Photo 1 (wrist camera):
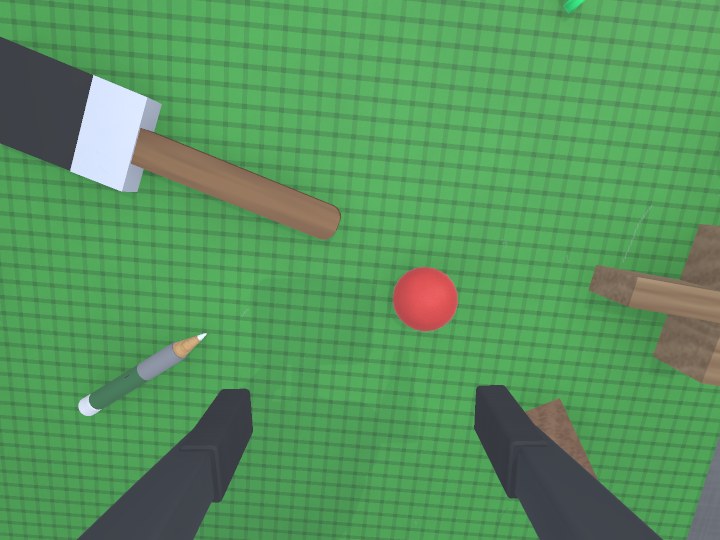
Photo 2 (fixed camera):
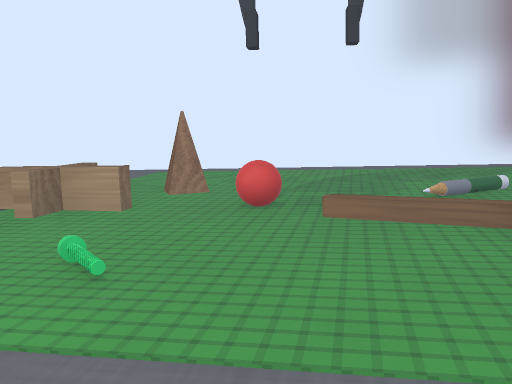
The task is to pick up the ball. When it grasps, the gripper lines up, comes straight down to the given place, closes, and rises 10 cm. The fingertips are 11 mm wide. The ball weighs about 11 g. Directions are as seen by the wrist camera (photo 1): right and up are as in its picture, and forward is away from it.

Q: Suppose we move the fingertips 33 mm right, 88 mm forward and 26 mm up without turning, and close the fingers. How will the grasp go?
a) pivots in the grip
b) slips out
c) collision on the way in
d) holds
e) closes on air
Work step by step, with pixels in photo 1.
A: Open fingertips: [367, 293] and [486, 291]
Their height above the table: 18 mm
Way in: clear.
The fingers overlap it by 15 mm from their tips.
Width at the pads: 32 mm
Once gripped, the pads press on it about 10° from head-on.
Weight: about 11 g
Center of mass: [424, 298], 4 mm horizontally from the middle of where it's gripped
The pads can hold that.
Answer: d

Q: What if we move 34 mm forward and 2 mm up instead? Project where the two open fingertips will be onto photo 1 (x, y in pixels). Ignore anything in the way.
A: [279, 370] and [445, 367]

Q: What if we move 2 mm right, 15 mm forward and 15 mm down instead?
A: [273, 440] and [466, 438]
